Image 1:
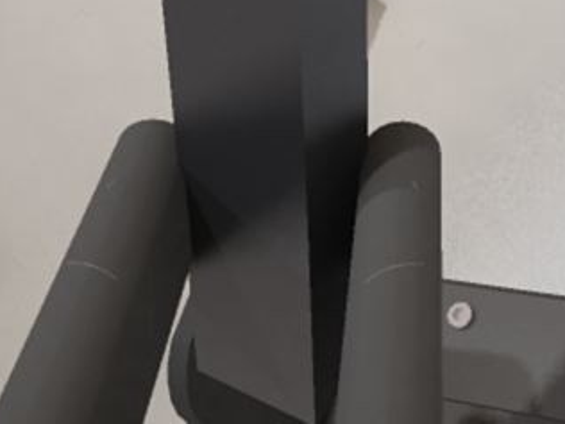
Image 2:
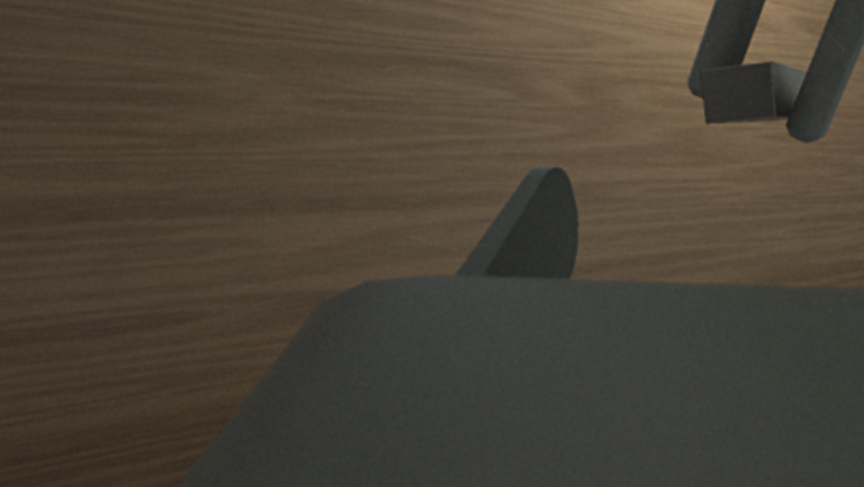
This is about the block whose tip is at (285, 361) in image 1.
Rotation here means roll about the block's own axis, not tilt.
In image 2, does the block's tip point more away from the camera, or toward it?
Toward

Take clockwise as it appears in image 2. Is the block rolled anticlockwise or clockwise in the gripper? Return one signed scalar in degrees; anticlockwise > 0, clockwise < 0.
28
